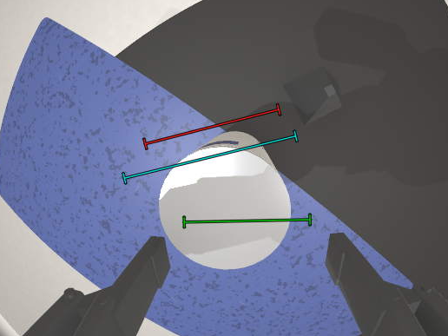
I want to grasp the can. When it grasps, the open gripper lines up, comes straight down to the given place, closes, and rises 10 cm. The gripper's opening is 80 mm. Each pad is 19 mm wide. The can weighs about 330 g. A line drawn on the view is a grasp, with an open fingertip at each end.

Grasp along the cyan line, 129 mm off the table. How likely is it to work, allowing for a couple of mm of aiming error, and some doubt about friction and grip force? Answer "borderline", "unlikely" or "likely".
unlikely
